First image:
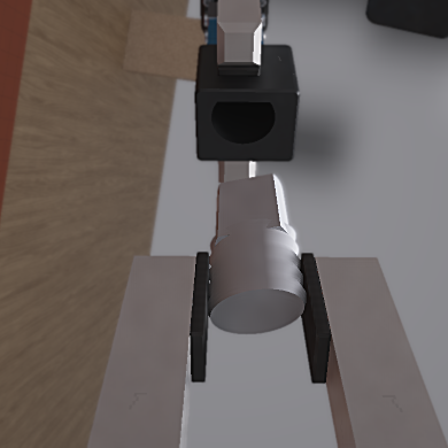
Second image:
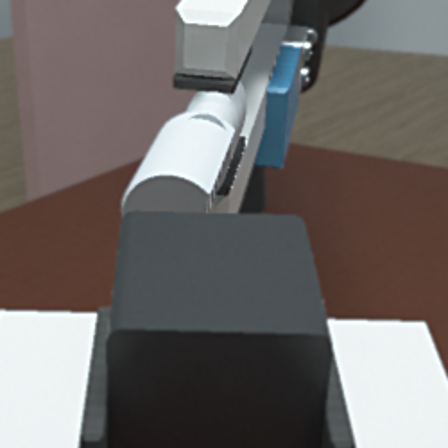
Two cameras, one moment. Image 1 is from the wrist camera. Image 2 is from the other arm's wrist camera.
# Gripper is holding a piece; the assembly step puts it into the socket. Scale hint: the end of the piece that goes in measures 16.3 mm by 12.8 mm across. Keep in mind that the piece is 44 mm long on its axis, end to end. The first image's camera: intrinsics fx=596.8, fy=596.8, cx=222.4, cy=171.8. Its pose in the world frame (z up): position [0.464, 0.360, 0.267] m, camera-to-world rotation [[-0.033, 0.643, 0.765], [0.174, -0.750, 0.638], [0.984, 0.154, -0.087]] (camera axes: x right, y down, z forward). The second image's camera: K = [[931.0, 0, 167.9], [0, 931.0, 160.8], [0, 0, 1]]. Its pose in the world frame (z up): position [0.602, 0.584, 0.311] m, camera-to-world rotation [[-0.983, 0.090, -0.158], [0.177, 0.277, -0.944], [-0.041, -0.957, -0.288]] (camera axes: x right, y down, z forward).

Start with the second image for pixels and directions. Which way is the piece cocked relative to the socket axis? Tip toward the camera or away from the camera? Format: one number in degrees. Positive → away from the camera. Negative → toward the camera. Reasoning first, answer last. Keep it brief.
Tip at (171, 219)
30 mm back along its center line: (205, 141)
If it were straight, that would be at (173, 139)
The difference has a component of 2.1 px away from the camera
At about 4.99 px/mm, that's 2.1 / 4.99 = 0.4 mm
Its rear end leans asin(0.4 / 30) = 1° that way, so its tip points toward the camera
Answer: -1
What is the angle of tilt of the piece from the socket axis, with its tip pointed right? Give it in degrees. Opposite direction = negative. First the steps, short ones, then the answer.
Tip at (171, 219)
30 mm back along its center line: (205, 141)
If it were straight, that would be at (173, 139)
The difference has a component of 32.5 px right
At about 5.48 px/mm, that's 32.5 / 5.48 = 5.9 mm
Its rear end leans asin(5.9 / 30) = 11° that way, so its tip points left
Answer: -11
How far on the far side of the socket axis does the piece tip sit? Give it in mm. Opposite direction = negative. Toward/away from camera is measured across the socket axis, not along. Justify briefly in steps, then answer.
The second image: tip at (171, 219), socket at (232, 306)
The first image: tip at (249, 193), socket at (243, 118)
Let g be the gap along the axis, d the offset away from the second image's camera, and s the offset to the right in the second image
s ≈ -8.5 mm
In the second image it looks 13.8 mm out along the axis: 0.57 g - 0.82 d - 0.05 s = 13.8
In the first image it looks 1.0 mm across the axis (right is positive): -0.99 d + 0.11 s = 1.0
Solving: g = 20.7 mm, d = -2.0 mm
Answer: -2.0
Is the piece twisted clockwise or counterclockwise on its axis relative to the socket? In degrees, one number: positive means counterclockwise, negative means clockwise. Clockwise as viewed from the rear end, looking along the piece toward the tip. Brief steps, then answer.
Across its tip, its midline runs from (133, 207) to (208, 232)
Matched to the socket, that would run from (132, 215) to (209, 224)
So it's rolled about 12° counterclockwise
Answer: 12
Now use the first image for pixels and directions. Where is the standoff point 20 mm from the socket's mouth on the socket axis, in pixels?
(244, 164)
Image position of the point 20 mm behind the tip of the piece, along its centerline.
(252, 238)
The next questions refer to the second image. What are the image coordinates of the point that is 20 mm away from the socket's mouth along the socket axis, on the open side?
(226, 231)
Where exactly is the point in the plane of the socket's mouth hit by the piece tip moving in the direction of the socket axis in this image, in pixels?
(169, 295)
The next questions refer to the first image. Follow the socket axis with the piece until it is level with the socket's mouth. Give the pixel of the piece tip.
(247, 144)
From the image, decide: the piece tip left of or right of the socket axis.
Right
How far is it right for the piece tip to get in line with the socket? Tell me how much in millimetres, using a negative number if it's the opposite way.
-1.0
